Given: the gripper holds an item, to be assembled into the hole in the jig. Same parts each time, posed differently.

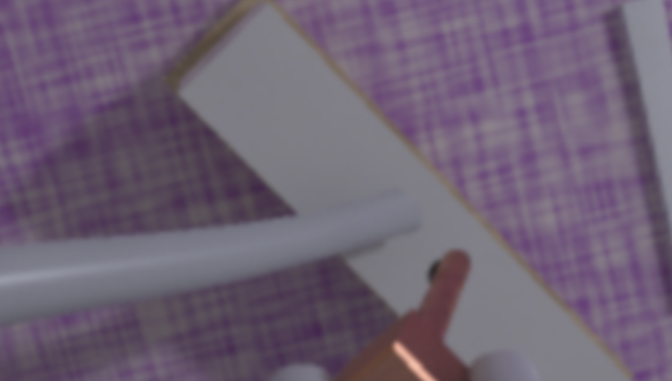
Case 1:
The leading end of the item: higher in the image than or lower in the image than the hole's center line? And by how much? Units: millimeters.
higher, 6 mm

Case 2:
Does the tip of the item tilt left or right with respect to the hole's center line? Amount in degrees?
right, 16°

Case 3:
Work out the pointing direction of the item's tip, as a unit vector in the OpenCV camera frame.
[0.23, -0.27, 0.93]

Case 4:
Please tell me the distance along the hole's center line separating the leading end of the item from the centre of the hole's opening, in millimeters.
18 mm

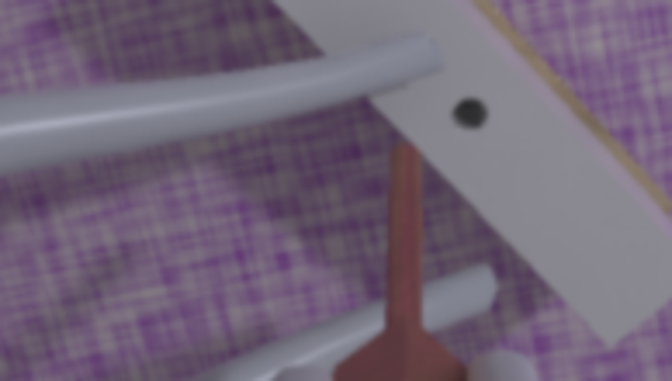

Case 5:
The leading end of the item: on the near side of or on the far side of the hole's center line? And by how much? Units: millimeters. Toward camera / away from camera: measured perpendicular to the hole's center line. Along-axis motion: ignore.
near side, 4 mm

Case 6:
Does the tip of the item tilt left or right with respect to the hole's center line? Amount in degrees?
right, 5°

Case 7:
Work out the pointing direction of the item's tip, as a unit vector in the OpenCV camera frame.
[0.09, -0.56, 0.82]

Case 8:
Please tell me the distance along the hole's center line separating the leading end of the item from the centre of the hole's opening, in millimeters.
25 mm

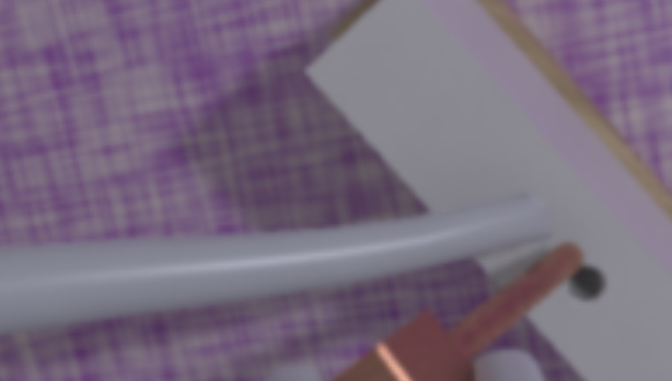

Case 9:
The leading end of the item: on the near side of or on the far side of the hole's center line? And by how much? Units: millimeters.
near side, 5 mm

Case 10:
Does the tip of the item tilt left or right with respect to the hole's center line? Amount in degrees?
right, 16°

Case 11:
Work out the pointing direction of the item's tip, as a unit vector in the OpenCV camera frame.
[0.50, -0.28, 0.82]

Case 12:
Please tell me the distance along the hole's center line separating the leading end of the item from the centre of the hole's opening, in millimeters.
4 mm

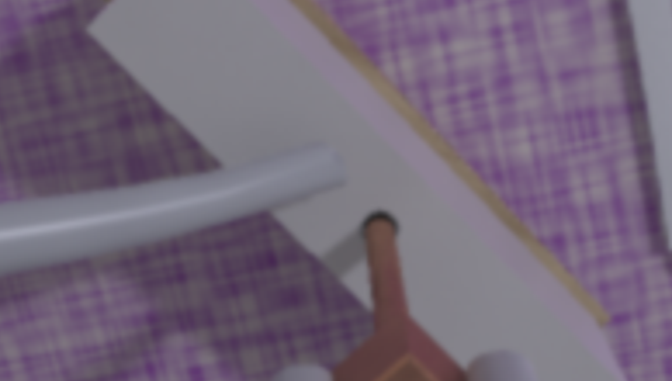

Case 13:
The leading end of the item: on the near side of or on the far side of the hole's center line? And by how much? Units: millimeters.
0 mm

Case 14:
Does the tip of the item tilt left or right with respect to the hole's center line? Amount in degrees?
0°

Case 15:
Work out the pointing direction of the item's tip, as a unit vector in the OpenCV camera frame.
[0.03, -0.35, 0.94]

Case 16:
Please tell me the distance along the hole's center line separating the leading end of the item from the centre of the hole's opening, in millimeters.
2 mm

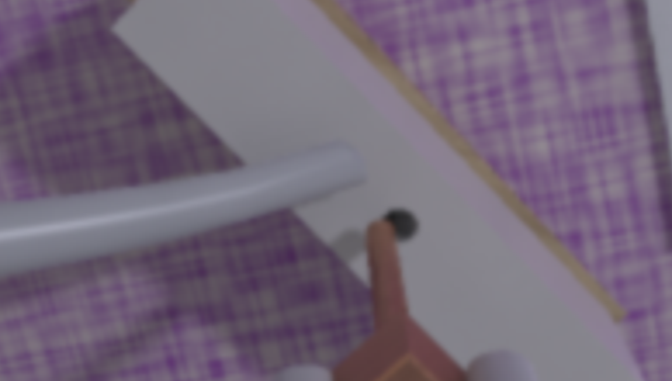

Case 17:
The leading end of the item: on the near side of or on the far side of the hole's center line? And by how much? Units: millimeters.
near side, 1 mm

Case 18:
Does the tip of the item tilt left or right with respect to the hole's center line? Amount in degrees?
left, 1°

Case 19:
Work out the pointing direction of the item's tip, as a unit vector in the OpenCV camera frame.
[0.03, -0.35, 0.94]

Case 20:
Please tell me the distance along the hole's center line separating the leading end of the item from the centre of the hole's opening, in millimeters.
5 mm

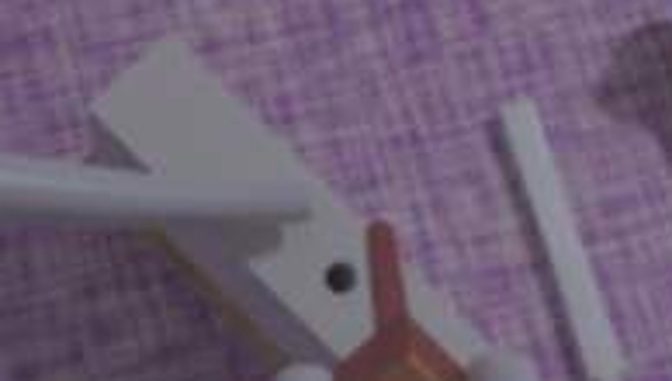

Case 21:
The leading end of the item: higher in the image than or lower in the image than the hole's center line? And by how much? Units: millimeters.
0 mm

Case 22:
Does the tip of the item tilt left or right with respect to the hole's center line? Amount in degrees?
right, 6°

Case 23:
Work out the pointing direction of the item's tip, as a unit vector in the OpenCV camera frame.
[0.03, -0.35, 0.94]

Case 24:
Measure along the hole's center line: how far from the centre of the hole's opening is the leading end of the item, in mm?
Hard to tell from nearly end-on: about 22 to 45 mm. A side view would settle it.

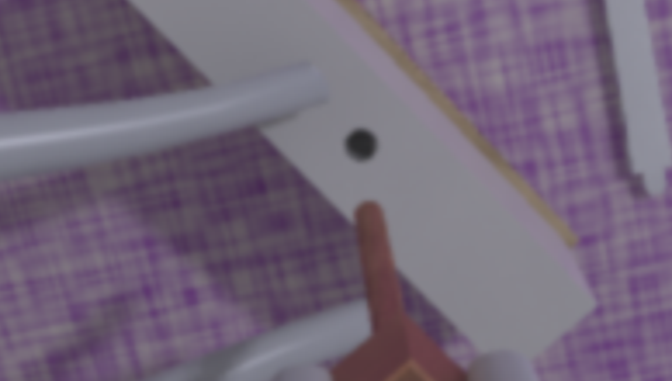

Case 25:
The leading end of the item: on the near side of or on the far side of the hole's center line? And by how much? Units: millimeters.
far side, 4 mm

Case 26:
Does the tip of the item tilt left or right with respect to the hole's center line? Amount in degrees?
left, 1°

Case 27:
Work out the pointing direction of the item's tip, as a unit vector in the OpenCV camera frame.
[0.00, -0.41, 0.91]

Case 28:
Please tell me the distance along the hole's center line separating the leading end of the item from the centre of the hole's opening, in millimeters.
21 mm

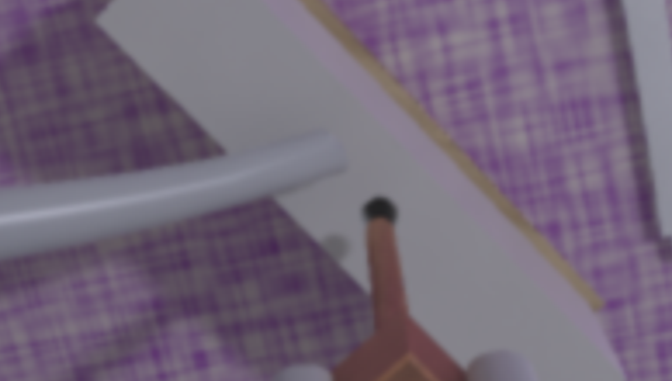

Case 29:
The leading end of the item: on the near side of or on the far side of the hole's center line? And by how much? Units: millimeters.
0 mm

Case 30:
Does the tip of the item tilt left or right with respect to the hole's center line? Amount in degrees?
0°

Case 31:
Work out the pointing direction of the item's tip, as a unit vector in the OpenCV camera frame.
[0.03, -0.36, 0.93]

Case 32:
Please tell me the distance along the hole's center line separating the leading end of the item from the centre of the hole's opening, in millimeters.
8 mm
